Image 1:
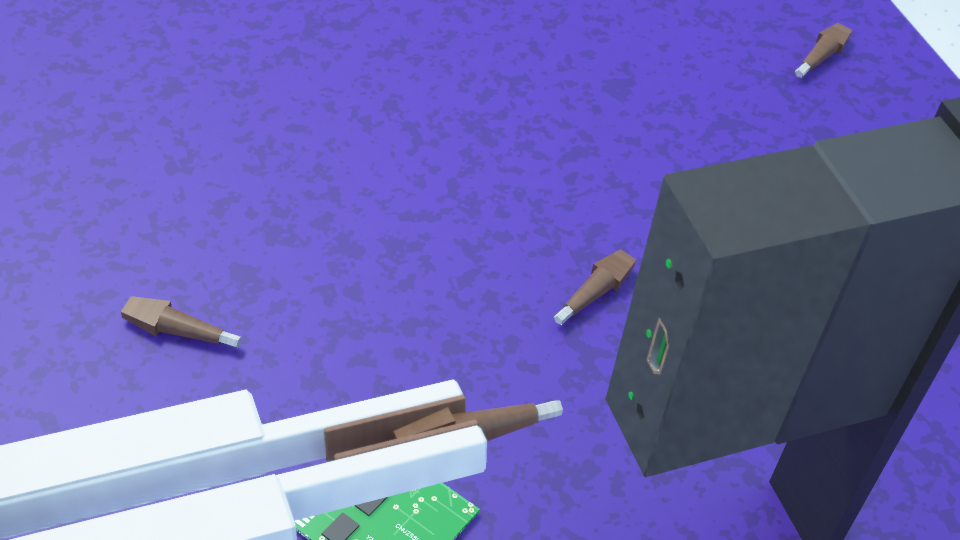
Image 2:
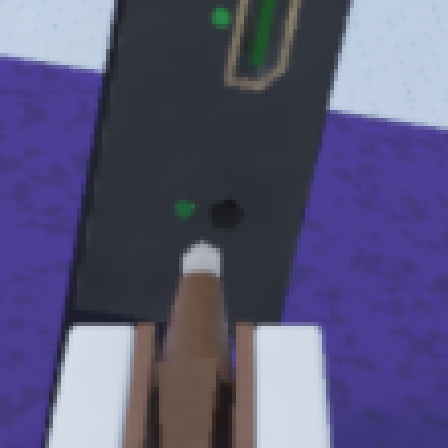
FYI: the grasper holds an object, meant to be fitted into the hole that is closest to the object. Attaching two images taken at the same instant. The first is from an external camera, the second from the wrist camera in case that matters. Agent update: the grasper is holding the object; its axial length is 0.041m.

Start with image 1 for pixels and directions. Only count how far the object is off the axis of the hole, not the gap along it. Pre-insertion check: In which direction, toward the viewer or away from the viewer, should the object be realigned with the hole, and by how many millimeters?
Away from the viewer, 3.2 mm
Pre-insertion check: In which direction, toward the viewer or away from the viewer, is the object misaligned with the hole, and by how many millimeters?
Toward the viewer, 3.2 mm
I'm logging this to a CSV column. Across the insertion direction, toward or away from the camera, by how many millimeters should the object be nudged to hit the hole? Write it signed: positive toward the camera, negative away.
-3.2
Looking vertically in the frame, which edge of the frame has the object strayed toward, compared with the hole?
The top edge
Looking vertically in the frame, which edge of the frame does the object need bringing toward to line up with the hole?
The bottom edge
